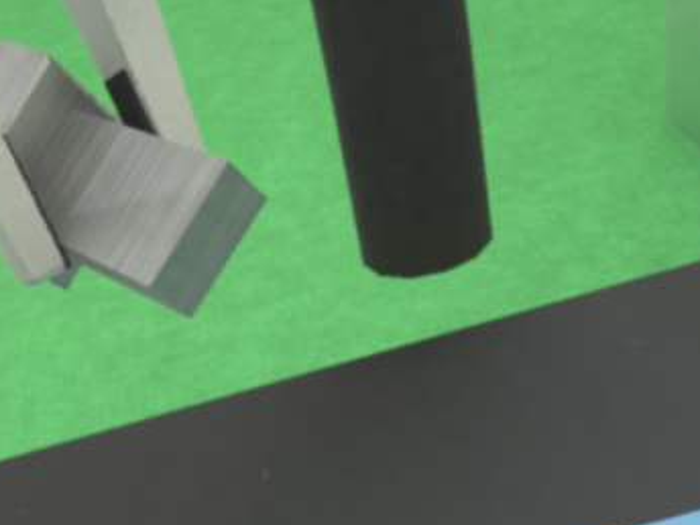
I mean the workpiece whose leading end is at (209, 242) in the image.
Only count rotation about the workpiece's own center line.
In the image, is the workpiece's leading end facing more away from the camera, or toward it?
toward

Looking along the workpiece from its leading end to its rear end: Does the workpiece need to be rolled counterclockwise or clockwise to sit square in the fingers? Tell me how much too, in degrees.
clockwise, 32°
